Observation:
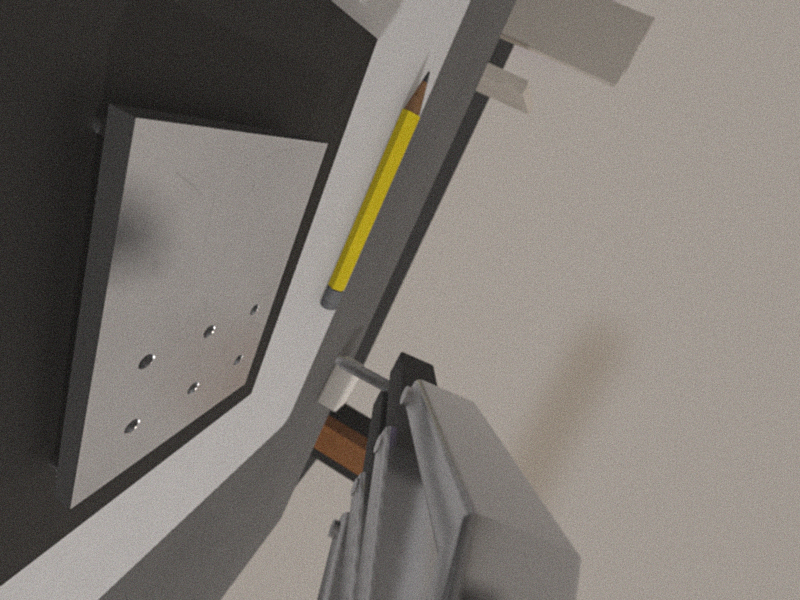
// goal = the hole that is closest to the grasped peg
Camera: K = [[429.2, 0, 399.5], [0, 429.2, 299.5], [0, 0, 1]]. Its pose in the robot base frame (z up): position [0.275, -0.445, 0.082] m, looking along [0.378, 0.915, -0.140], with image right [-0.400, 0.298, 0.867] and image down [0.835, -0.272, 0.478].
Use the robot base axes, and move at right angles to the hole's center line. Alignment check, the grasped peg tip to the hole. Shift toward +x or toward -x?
-x

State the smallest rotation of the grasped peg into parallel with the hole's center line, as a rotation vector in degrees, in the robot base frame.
[2, 1, 0]

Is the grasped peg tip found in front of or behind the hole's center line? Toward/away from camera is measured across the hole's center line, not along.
Behind

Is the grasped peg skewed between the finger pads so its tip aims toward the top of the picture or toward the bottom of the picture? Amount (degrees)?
1° down

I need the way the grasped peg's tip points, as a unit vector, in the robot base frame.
[0.02, -0.04, -1.00]

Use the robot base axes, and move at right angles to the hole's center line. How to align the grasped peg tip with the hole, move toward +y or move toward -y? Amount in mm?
0.9 mm -y

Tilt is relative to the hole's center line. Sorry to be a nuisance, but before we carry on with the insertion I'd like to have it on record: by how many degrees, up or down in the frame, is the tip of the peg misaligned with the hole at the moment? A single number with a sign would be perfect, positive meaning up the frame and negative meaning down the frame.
-2°

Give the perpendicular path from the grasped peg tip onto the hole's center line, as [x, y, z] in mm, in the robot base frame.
[-1.1, -0.9, 0.0]

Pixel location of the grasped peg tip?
(336, 359)

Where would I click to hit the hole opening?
(254, 309)

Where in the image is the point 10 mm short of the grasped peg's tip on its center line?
(362, 372)

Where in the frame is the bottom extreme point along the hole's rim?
(251, 315)

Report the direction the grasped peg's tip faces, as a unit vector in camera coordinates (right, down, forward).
[-0.89, -0.45, 0.11]

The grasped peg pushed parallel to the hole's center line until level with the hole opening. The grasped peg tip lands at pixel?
(255, 311)

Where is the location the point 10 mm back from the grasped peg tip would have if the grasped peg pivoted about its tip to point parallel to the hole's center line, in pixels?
(361, 373)
